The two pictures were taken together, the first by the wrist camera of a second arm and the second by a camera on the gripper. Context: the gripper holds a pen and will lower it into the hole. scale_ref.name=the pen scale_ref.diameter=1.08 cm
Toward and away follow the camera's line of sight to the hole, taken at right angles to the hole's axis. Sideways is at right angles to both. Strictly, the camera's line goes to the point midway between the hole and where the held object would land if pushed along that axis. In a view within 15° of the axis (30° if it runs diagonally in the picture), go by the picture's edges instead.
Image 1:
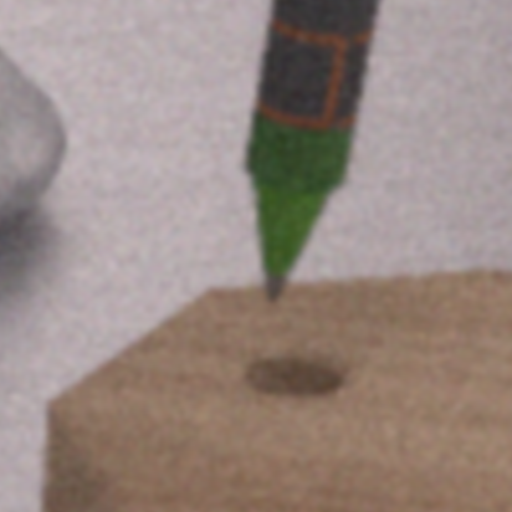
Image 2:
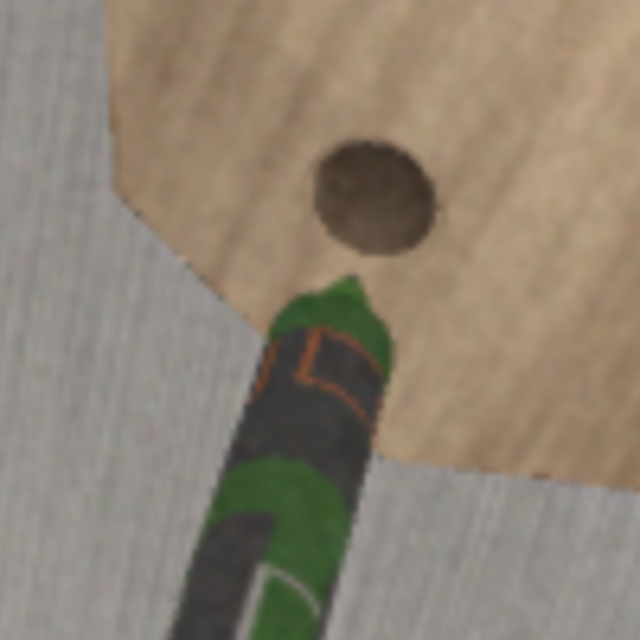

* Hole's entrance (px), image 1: (291, 370)
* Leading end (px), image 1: (271, 300)
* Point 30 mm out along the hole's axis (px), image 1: (318, 106)
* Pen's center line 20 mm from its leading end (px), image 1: (303, 123)
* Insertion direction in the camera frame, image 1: [0.00, 0.87, 0.50]
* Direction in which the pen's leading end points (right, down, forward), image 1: [-0.08, 0.87, 0.49]
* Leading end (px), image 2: (352, 277)
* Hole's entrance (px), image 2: (373, 206)
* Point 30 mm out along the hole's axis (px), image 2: (325, 378)
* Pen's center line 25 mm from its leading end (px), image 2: (314, 407)
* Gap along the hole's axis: 8.1 mm
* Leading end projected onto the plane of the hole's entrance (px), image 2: (364, 233)
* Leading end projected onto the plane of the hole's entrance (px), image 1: (264, 369)

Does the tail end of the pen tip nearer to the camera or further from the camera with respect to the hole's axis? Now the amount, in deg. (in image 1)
1 degree further
